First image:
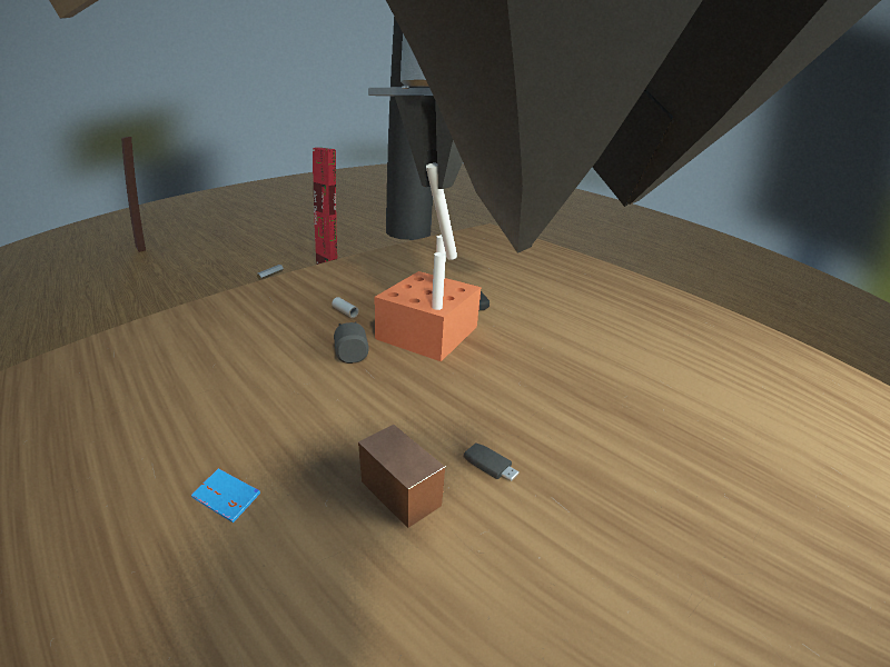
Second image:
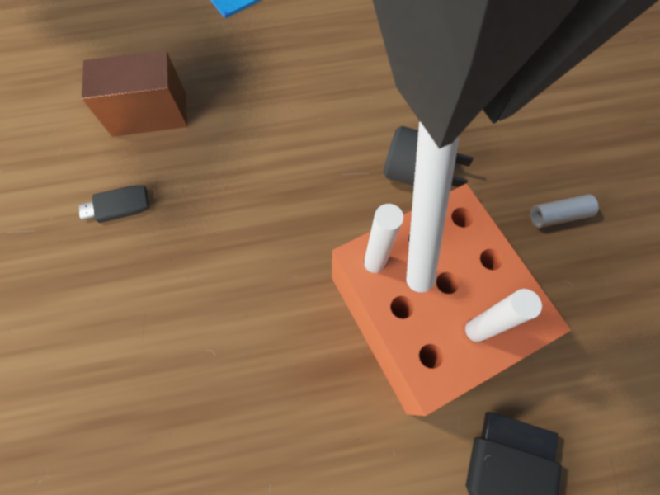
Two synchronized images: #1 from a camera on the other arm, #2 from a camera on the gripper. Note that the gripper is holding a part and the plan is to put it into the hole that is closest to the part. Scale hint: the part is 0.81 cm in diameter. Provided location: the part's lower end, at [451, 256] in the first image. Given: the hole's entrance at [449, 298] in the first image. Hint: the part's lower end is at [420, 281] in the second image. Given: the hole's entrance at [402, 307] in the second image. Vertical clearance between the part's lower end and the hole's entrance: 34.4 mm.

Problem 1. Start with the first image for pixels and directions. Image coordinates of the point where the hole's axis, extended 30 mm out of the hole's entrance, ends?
[451, 262]
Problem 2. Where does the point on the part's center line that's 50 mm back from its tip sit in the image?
[439, 199]
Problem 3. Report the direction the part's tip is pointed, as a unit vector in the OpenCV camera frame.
[0.18, 0.70, 0.69]
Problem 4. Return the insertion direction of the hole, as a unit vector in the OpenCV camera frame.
[-0.06, 0.87, 0.49]
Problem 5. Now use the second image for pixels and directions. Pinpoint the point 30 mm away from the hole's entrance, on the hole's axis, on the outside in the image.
[417, 285]
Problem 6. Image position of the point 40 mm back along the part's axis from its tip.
[433, 176]
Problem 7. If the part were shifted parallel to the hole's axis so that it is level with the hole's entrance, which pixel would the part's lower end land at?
[402, 307]
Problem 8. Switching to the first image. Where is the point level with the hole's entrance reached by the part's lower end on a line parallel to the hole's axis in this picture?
[448, 298]
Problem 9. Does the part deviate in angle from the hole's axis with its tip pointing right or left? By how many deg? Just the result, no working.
right, 13 deg
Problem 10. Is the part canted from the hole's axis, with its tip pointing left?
no
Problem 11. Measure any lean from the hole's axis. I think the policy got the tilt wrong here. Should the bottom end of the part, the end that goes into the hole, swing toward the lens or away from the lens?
toward
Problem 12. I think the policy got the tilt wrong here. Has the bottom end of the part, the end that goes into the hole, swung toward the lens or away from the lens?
away
